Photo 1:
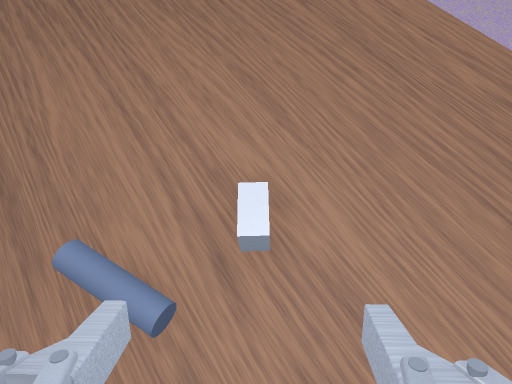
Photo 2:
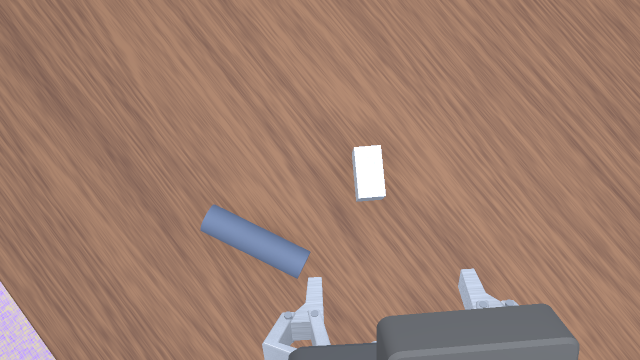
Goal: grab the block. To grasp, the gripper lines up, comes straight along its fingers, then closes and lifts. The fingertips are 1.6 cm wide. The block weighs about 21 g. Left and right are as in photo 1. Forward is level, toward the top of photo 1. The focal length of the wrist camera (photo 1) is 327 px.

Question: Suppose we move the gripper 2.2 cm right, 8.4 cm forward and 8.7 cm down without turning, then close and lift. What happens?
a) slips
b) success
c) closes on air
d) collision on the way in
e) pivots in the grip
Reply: b

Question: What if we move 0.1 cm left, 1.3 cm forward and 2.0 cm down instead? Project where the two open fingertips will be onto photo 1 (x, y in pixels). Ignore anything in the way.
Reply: (148, 295) and (344, 297)
